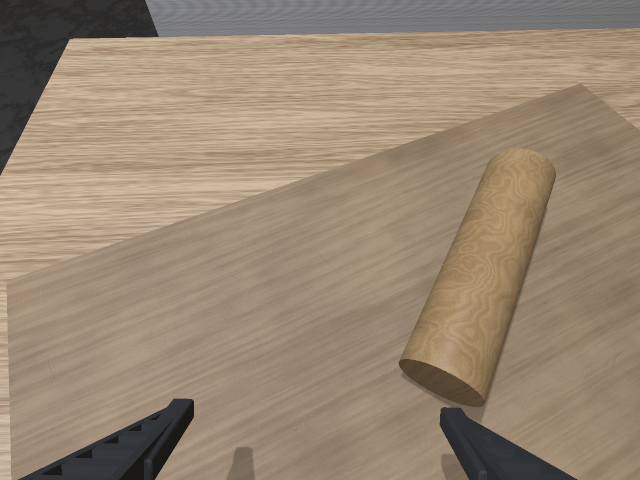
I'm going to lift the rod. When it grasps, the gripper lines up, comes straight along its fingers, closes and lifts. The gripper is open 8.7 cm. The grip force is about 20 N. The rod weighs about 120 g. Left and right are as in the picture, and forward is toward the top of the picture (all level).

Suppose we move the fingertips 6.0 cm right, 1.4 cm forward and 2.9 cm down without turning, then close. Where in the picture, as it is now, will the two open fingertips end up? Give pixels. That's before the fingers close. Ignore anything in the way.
(354, 380) and (550, 386)

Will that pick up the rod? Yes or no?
No
